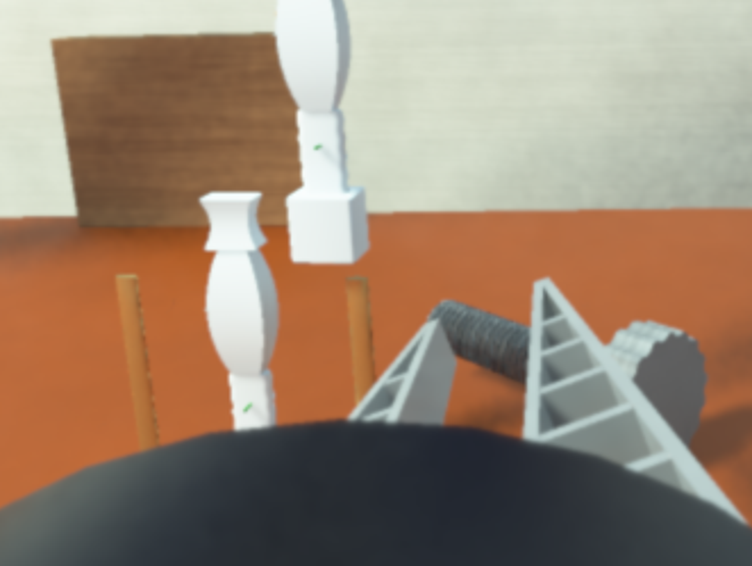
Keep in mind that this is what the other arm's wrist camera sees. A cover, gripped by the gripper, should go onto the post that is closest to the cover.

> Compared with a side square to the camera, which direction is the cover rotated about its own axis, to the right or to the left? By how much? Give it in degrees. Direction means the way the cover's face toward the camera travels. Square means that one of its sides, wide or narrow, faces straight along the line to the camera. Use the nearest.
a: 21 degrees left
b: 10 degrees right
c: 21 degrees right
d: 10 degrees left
a
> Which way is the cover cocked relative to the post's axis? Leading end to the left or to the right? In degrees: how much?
0 degrees
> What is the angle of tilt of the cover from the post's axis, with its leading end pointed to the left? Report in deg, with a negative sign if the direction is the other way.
0
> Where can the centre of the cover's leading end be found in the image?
[331, 255]
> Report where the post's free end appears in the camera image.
[356, 278]
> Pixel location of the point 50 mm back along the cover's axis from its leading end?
[313, 28]
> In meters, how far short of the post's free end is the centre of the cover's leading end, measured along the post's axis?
0.0057 m
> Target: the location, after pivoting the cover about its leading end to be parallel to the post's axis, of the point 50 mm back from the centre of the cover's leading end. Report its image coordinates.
[312, 28]
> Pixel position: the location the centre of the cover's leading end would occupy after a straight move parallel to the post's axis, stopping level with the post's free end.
[333, 279]
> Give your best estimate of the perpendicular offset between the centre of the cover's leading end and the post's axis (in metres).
0.0050 m
